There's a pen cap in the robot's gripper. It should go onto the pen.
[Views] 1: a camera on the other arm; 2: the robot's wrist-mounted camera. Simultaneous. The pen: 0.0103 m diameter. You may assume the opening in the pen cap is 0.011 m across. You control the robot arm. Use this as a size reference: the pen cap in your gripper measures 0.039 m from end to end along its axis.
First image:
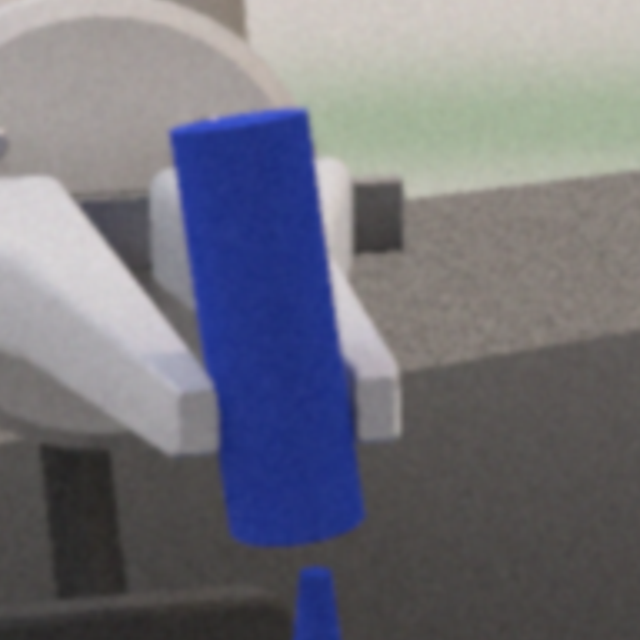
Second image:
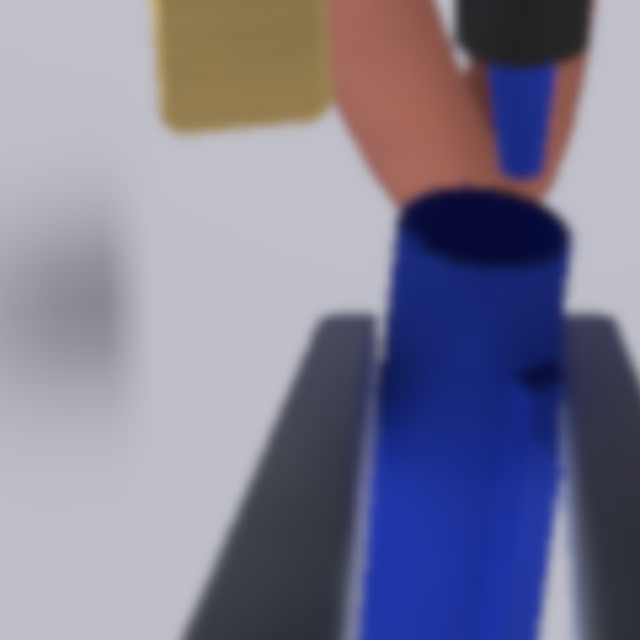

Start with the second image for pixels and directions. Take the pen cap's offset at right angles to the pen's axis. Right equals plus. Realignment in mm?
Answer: 3 mm
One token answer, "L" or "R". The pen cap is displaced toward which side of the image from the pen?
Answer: L
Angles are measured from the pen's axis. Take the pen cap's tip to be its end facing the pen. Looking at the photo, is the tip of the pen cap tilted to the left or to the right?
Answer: To the right.
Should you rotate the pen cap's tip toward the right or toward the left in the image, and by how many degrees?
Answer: Toward the left, 6°
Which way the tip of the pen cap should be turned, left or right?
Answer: It should be turned to the left.
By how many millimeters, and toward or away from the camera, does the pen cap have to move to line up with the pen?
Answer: 4 mm toward the camera.
